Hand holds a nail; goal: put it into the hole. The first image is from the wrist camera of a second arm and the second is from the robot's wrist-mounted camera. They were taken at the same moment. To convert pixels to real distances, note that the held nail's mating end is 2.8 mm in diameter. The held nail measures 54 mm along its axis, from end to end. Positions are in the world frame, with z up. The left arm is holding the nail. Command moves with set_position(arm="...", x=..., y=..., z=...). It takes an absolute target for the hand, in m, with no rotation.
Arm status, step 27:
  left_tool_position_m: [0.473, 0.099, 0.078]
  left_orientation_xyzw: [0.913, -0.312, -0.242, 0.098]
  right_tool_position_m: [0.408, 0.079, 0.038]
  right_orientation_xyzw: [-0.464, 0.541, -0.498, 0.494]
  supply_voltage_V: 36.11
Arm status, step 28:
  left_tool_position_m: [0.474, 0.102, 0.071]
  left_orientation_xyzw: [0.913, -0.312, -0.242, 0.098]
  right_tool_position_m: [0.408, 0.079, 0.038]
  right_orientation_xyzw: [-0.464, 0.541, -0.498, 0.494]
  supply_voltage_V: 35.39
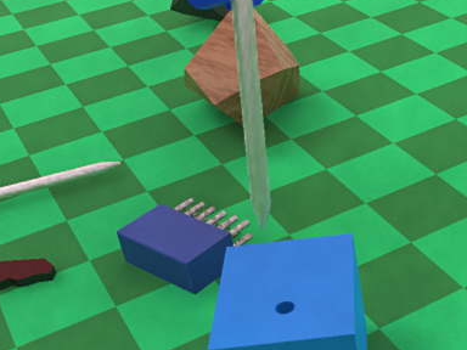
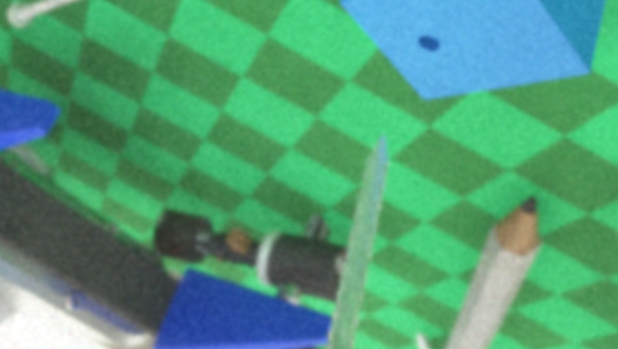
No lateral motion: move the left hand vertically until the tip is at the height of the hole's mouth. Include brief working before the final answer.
Now at [0.474, 0.102, 0.071]
Move by [0.000, 0.000, -0.016]
x: 0.474 + 0.000 = 0.474
y: 0.102 + 0.000 = 0.102
z: 0.071 - 0.016 = 0.055
=> set_position(arm="left", x=0.474, y=0.102, z=0.055)
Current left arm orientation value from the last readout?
[0.913, -0.312, -0.242, 0.098]
